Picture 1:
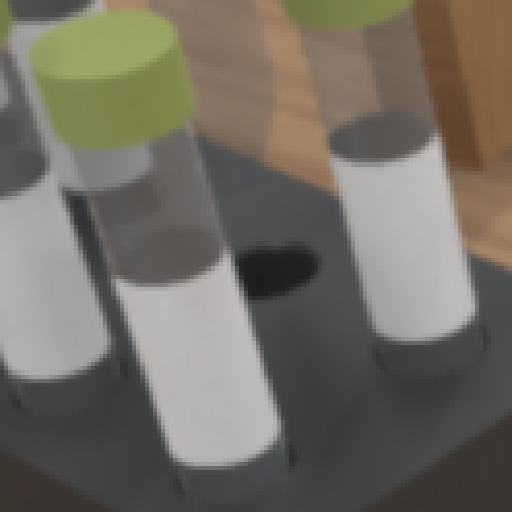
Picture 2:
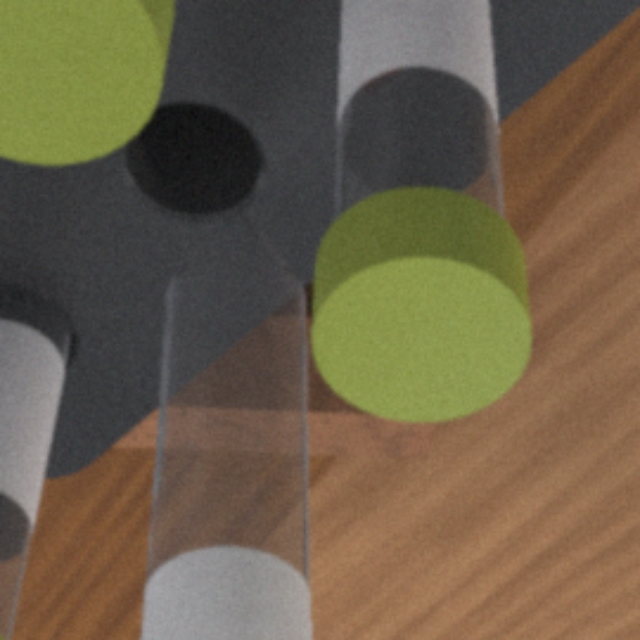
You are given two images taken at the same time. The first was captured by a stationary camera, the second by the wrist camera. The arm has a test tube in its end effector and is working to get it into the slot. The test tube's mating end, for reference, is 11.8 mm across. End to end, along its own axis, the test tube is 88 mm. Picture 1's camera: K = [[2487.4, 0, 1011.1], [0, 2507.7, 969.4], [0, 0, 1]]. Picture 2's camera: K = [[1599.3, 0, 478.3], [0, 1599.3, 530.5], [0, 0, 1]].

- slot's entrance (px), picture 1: (265, 269)
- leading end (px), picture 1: (250, 179)
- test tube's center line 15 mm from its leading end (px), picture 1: (218, 59)
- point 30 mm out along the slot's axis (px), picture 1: (199, 34)
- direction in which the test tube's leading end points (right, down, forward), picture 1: [0.04, 0.72, 0.69]
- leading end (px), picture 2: (239, 226)
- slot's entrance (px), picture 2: (192, 164)
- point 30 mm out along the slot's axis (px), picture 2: (162, 383)
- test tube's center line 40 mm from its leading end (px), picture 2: (229, 561)
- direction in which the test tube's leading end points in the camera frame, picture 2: [-0.08, -0.75, 0.66]
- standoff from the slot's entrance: 0.0093 m
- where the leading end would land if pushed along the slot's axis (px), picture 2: (245, 165)
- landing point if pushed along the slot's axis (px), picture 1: (269, 248)

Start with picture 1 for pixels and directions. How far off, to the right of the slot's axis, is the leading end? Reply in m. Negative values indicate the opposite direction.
0.0012

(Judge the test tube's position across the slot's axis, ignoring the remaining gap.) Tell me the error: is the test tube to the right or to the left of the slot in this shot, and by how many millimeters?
To the right, 1.2 millimeters

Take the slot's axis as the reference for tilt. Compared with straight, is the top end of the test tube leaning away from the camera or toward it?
Away

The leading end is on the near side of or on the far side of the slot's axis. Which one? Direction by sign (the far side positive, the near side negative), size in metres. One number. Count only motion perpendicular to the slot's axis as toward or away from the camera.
0.0048

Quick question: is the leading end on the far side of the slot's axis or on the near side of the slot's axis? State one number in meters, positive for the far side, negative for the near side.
0.0048

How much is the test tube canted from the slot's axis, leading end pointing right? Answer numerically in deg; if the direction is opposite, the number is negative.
0

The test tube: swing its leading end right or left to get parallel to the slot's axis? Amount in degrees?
0°
